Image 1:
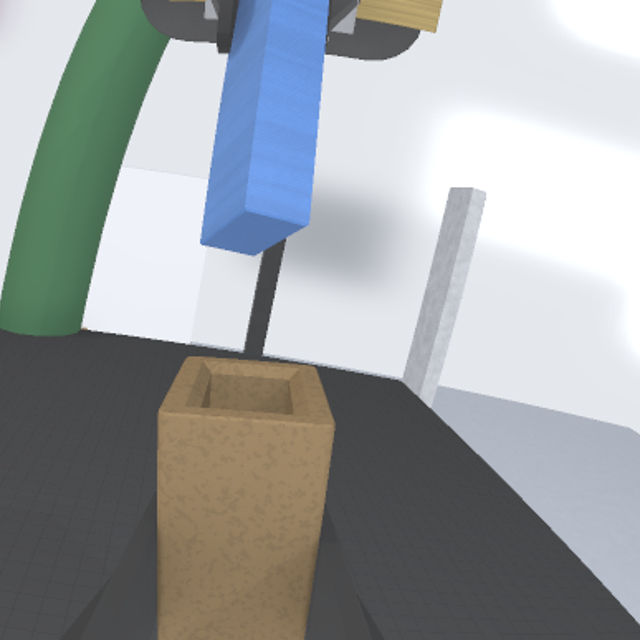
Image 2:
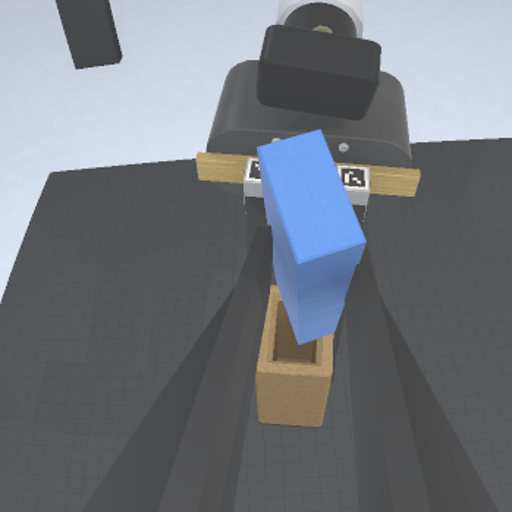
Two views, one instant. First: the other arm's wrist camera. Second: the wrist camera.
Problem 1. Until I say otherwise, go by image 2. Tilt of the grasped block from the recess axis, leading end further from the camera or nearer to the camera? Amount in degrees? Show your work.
If it were straight, the grasped block would be seen about 34° from end-on
It's seen about 13° from end-on
Its tail end leans 34 - 13 = 21° nearer to the camera, so its leading end points further from the camera
Answer: Further, 21°
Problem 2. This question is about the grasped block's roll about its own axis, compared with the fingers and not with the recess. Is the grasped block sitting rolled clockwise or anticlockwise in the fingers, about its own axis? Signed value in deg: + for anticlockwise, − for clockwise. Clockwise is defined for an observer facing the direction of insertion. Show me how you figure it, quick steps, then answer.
Across its leading end, its midline runs from (288, 311) to (321, 300)
Square in the fingers, that would run from (287, 305) to (322, 307)
So it's rolled about 22° anticlockwise
Answer: 22
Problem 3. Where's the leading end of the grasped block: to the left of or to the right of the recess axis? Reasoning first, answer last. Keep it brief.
Leading end at (304, 306), recess at (296, 328)
Gap along the axis ≈ 26.1 mm
Pushed straight in, it lands at (301, 346)
Its miss has a component of 6.1 px to the right
Scale that way ≈ 2.77 px/mm
Offset = 6.1 / 2.77 = 2.2 mm
Answer: Right
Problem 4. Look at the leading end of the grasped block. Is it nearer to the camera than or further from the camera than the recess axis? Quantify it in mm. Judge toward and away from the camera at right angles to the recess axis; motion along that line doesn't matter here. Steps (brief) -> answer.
Image 2: leading end at (304, 306), recess at (296, 328)
Image 1: leading end at (250, 235), recess at (249, 384)
Let g be the gap along the axis, d the offset away from image 2's camera, and s the offset to the right in image 2
s ≈ 2.2 mm
In image 2 it looks 7.2 mm out along the axis: 0.53 g + 0.85 d - 0.01 s = 7.2
In image 1 it looks 27.2 mm out along the axis: 0.96 g - 0.27 d = 27.2
Solving: g = 26.1 mm, d = -7.8 mm
Answer: Nearer, 7.8 mm
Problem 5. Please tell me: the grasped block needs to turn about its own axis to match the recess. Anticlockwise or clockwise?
Clockwise
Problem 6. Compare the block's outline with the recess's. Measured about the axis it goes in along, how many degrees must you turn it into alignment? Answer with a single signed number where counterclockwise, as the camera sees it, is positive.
-23 degrees
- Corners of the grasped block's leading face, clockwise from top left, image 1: (202, 245), (245, 210), (305, 226), (254, 256)
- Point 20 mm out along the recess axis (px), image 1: (258, 273)
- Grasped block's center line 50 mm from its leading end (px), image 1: (276, 25)
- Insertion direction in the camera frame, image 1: [-0.09, 0.92, 0.39]
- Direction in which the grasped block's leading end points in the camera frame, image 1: [-0.10, 0.99, 0.02]
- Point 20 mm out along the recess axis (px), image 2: (298, 297)
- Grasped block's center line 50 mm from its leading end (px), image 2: (306, 258)
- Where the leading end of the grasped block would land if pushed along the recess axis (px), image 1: (239, 372)
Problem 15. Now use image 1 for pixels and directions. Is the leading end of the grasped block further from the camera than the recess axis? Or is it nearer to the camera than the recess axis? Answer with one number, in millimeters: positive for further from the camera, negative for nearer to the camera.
7.7
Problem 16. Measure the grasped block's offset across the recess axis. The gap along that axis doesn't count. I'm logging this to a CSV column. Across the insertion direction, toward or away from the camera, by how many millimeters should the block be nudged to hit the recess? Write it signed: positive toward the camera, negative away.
7.7
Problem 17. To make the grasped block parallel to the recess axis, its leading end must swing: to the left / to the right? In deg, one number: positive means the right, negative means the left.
1
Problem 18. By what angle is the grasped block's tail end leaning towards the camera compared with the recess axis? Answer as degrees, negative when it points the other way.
-21
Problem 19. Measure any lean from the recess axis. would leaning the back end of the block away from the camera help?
no
